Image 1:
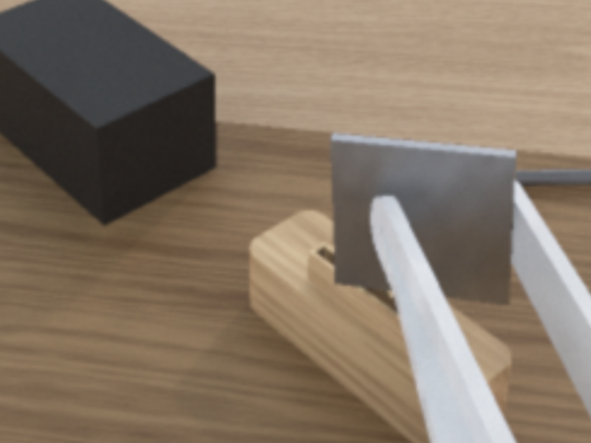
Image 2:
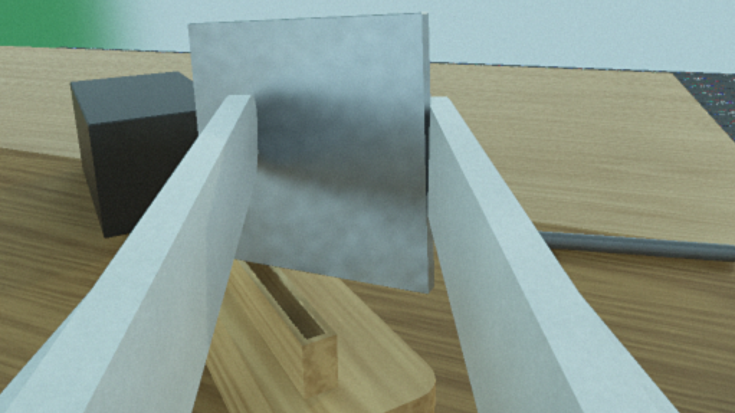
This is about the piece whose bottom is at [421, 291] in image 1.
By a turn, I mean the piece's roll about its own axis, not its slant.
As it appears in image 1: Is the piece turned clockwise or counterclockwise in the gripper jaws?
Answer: clockwise
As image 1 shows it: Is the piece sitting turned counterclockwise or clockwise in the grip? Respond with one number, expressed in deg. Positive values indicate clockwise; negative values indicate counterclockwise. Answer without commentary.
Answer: 28
